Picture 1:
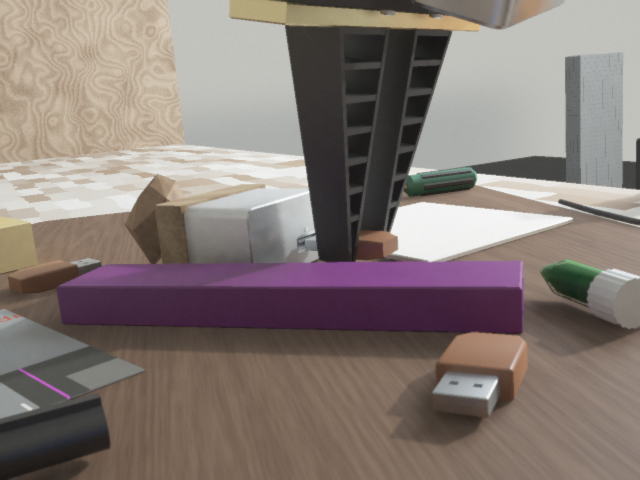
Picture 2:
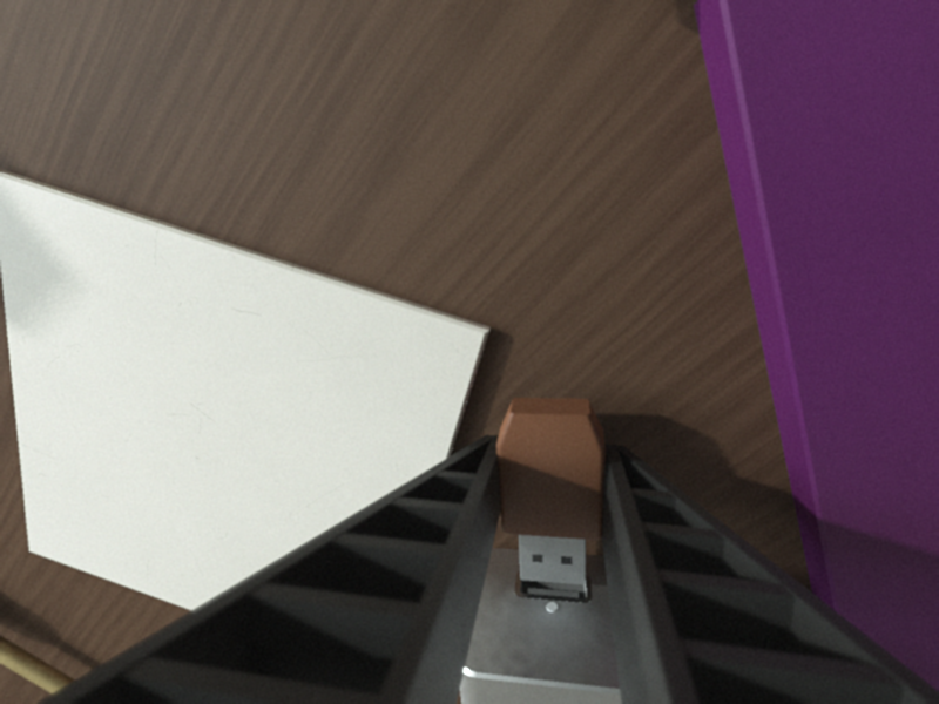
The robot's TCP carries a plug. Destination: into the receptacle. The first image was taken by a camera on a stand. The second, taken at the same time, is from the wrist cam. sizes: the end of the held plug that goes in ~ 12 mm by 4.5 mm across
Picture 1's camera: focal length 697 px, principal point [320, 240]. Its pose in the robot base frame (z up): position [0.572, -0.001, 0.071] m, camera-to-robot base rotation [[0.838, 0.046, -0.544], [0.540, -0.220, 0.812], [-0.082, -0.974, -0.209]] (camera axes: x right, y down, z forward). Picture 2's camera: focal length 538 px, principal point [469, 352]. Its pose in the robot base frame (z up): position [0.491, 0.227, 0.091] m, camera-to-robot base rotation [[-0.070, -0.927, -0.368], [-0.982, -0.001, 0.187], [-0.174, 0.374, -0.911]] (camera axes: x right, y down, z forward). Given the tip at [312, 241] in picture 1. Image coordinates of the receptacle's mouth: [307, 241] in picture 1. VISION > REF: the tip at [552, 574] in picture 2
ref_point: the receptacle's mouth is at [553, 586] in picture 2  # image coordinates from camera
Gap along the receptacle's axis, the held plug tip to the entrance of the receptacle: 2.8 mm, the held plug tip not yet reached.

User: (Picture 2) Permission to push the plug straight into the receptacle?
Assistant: Yes. It's lined up and straight, so guide it straight in.

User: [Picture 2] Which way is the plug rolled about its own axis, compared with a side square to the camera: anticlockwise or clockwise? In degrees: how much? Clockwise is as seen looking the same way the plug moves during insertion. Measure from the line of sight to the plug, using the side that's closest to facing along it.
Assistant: 3° clockwise

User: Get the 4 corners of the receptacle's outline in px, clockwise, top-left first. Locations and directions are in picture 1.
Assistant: [298, 238], [314, 232], [315, 243], [299, 250]

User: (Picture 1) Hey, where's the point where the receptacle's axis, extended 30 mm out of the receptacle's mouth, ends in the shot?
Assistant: [370, 245]

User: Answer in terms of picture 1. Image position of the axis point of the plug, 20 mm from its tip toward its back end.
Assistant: [354, 244]

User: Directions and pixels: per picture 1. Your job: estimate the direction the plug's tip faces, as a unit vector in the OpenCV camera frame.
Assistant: [-0.84, -0.05, 0.54]

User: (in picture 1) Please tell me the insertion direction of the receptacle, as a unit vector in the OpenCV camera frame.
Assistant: [-0.84, -0.05, 0.54]

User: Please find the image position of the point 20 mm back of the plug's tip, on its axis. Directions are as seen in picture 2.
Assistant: [551, 486]

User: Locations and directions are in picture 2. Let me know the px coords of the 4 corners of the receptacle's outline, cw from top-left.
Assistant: [521, 573], [585, 578], [586, 598], [519, 593]

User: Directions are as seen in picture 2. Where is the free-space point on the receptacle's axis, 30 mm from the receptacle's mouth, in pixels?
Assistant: [550, 452]

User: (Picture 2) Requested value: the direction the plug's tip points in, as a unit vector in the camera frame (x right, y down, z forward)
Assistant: [0.07, 0.93, 0.37]

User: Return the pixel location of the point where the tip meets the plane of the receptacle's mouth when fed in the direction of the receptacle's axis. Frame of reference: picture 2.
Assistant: [552, 585]

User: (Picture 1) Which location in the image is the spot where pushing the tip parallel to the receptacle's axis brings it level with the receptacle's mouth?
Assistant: [307, 241]
